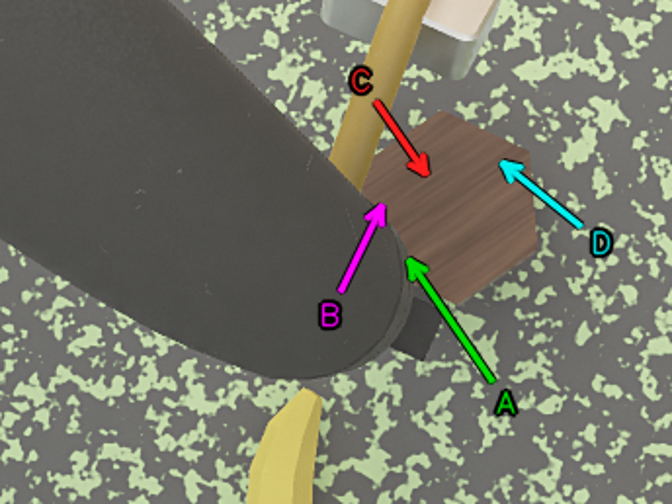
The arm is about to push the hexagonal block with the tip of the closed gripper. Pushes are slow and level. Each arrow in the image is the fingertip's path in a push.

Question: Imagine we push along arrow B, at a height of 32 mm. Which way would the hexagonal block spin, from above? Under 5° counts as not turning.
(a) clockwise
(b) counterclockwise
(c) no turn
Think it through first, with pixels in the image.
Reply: The push goes from (341, 290) to (381, 207).
In the image, it goes mostly up.
The center of mass is at (450, 210).
The push's line passes left of the center of mass.
Pushing up, left of the center of mass, turns it clockwise.
Answer: a
